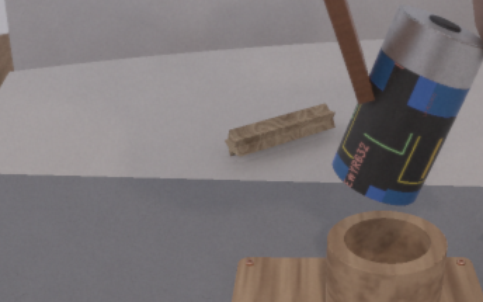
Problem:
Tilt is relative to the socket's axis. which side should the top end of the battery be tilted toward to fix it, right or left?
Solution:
left

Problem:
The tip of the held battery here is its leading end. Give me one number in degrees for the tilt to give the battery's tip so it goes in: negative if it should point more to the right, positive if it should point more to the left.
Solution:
-20°

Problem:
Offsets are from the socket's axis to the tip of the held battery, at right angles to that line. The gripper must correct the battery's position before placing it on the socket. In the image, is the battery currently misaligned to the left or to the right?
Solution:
To the left

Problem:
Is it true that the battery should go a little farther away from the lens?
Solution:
Yes

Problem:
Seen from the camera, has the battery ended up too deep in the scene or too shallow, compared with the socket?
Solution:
Too shallow

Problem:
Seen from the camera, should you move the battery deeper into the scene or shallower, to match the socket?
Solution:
Deeper
